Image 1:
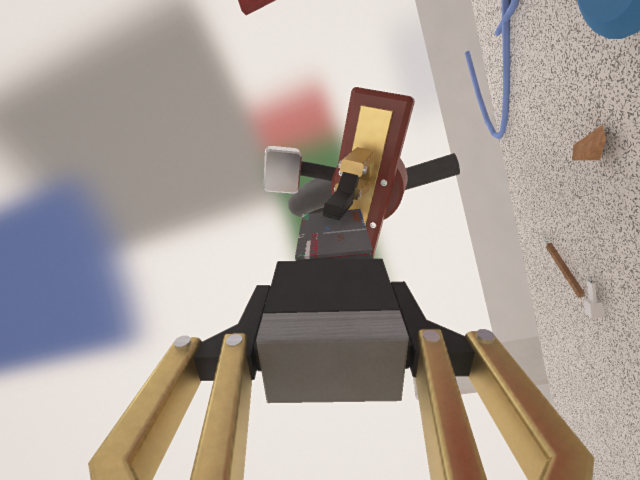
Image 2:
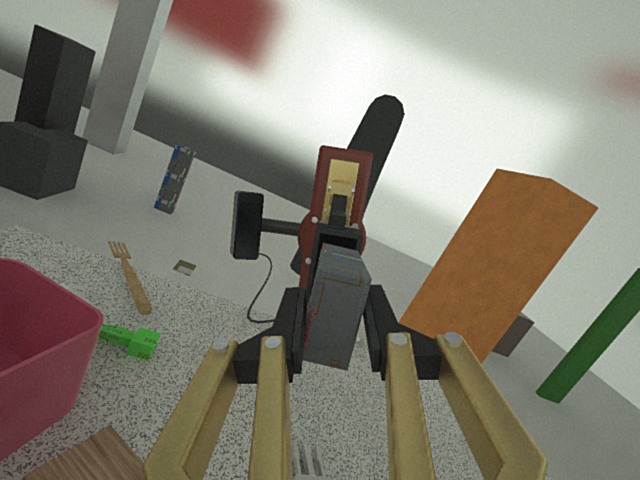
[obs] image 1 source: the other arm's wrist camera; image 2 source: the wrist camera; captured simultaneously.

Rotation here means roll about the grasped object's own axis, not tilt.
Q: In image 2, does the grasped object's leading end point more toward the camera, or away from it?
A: Away

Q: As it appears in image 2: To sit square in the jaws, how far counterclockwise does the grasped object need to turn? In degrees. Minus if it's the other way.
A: 16
